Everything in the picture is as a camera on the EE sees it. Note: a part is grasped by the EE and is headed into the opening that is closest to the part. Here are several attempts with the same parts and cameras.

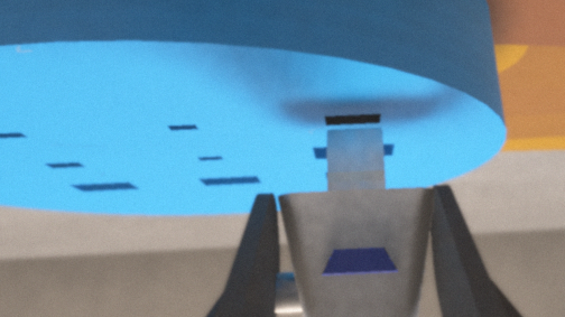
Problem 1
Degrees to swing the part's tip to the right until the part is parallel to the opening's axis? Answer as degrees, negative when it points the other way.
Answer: -0.4
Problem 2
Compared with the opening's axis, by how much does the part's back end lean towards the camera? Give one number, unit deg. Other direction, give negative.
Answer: -0.9
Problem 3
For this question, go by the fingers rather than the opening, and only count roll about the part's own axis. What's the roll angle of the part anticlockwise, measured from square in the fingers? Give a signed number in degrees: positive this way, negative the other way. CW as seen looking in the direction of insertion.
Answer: 0.0
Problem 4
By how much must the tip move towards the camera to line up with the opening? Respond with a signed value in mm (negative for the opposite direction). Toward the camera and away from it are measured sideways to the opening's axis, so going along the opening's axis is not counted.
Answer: -5
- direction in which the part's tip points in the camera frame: [-0.04, -0.91, 0.40]

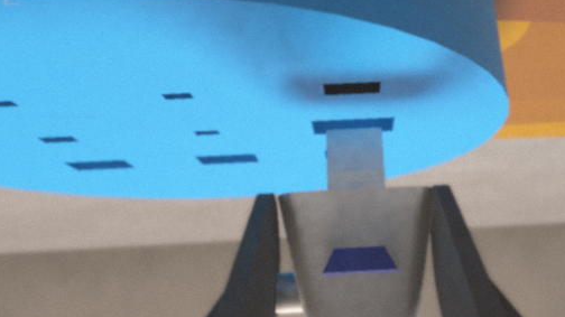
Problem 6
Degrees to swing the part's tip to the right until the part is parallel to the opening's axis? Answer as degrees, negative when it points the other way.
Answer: 0.0
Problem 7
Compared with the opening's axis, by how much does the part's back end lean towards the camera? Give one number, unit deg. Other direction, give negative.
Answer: 0.0
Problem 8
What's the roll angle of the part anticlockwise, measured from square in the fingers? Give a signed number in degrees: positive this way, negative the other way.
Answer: 0.0
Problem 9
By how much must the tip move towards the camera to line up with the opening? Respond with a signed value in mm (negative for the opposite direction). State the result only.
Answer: 0
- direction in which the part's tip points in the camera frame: [-0.05, -0.91, 0.42]

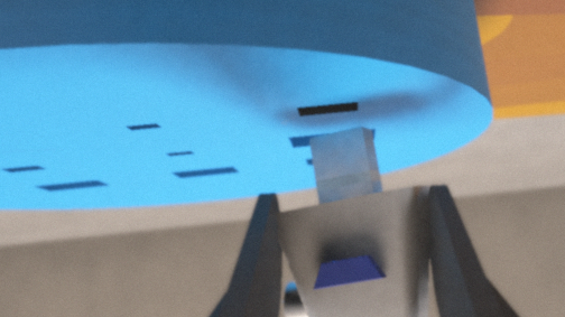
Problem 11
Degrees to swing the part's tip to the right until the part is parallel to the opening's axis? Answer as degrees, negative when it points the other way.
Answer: 4.5
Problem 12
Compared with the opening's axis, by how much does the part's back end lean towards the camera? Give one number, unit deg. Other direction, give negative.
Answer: -4.5
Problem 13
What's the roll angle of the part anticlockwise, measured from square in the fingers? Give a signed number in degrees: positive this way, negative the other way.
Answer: 18.6
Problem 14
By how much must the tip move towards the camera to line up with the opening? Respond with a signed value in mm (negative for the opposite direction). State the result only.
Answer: 2
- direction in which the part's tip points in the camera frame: [-0.18, -0.94, 0.28]

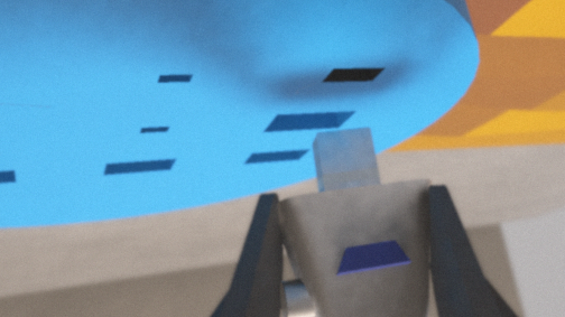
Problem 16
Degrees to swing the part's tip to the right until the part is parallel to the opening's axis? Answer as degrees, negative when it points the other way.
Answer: -0.7
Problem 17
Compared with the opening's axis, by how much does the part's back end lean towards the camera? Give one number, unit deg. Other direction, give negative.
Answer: 0.3
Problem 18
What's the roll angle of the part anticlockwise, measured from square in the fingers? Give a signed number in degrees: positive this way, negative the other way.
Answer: -11.8
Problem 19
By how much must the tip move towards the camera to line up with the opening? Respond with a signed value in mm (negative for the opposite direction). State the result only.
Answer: 1
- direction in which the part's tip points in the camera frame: [-0.18, -0.89, 0.43]

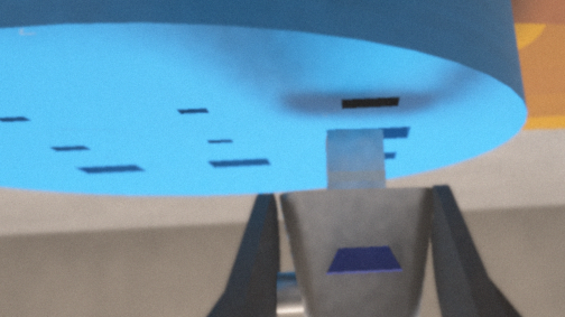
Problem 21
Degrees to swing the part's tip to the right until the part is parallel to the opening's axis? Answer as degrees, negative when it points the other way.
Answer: 0.0
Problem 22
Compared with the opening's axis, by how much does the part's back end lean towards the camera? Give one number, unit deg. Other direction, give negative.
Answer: 2.2
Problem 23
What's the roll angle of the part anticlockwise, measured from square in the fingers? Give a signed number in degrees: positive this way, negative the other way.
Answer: -5.2
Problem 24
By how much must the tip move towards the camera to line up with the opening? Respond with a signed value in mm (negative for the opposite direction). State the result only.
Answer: 1
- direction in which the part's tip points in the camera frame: [-0.05, -0.91, 0.42]

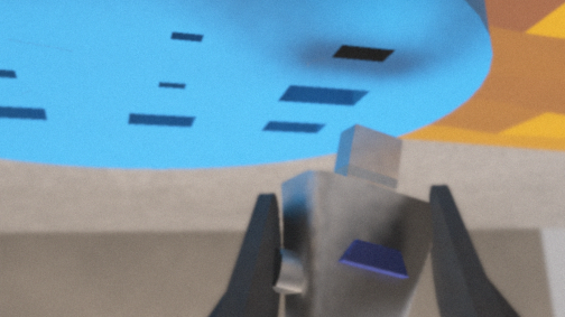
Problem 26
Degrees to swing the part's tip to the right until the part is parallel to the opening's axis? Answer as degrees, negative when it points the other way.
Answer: -11.3
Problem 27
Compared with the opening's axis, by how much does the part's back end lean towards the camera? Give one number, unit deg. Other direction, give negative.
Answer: 5.8
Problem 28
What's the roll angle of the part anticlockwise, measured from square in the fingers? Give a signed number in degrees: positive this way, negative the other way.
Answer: -28.6
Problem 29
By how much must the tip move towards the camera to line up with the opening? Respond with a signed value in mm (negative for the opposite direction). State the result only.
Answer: 3
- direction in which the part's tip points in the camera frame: [0.15, -0.85, 0.50]

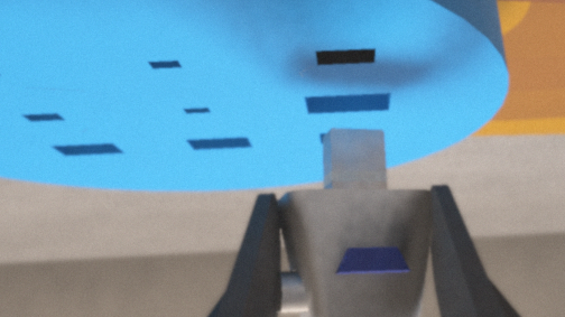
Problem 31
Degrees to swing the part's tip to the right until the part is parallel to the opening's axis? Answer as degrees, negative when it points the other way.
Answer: -0.1
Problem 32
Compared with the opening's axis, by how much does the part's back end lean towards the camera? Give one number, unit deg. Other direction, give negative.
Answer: -2.0
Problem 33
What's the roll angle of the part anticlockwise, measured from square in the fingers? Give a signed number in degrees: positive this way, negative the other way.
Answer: -16.8
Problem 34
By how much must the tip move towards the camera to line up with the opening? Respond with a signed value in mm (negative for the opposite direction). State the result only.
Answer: 6
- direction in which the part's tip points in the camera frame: [-0.05, -0.91, 0.41]

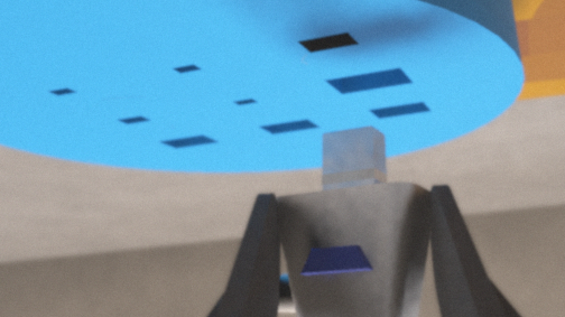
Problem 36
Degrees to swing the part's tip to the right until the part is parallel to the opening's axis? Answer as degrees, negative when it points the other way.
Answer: -1.2
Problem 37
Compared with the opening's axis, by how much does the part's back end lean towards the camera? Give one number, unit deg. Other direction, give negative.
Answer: 1.3
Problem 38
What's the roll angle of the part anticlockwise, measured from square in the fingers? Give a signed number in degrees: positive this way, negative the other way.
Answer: 23.9
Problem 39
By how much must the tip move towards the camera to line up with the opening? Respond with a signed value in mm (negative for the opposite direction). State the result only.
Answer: -3
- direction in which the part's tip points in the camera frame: [-0.03, -0.90, 0.44]
